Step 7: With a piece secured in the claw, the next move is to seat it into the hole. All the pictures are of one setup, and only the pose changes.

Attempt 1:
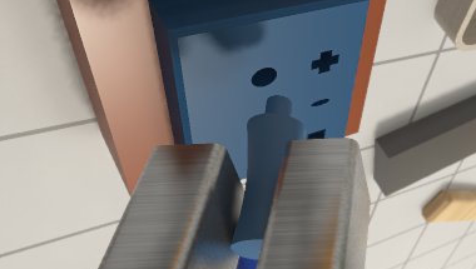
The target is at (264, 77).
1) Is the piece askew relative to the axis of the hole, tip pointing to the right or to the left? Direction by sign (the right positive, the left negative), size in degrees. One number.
31

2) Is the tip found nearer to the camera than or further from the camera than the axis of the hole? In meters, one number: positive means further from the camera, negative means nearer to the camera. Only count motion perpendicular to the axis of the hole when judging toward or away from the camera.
-0.0039
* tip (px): (279, 101)

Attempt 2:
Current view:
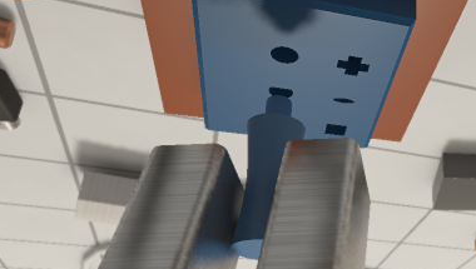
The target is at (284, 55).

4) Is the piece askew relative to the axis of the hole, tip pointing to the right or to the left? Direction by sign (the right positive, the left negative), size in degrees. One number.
0

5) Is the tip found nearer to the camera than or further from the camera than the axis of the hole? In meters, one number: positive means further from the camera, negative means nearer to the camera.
0.0000
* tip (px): (279, 101)

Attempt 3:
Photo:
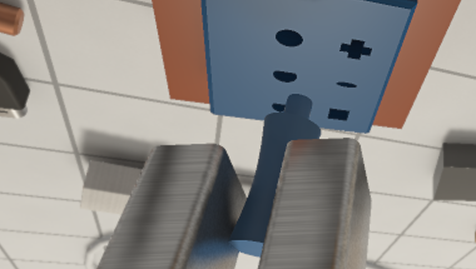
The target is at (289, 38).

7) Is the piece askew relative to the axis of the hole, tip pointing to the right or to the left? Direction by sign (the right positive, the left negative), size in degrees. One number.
9

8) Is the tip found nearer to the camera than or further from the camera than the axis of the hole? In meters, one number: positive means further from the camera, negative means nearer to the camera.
-0.0025
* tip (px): (300, 100)

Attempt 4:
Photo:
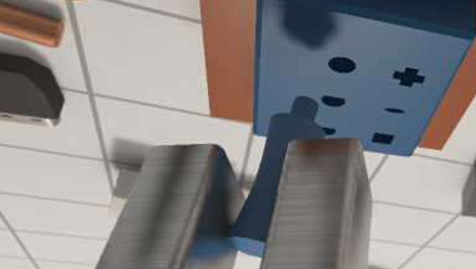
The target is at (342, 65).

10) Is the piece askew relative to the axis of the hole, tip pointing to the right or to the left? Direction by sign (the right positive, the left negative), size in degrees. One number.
10
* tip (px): (307, 102)

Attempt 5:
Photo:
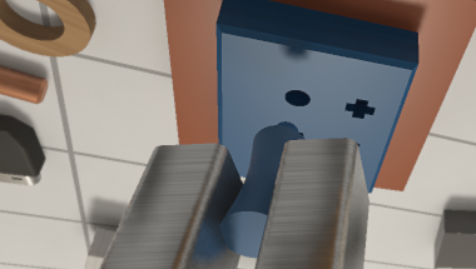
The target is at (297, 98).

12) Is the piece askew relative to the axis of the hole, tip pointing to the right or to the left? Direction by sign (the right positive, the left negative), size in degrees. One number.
5

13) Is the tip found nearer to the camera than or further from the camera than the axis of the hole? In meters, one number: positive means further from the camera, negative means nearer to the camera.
-0.0035
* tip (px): (286, 131)

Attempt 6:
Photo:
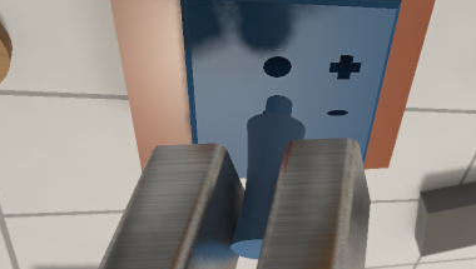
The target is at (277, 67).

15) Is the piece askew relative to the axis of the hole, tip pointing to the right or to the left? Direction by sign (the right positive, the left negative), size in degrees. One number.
14

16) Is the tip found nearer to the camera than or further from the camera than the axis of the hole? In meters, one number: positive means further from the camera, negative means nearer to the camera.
0.0008
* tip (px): (279, 101)

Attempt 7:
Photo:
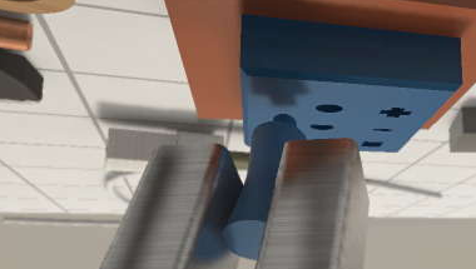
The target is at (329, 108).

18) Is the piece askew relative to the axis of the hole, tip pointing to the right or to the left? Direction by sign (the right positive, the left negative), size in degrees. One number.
7
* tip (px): (284, 122)
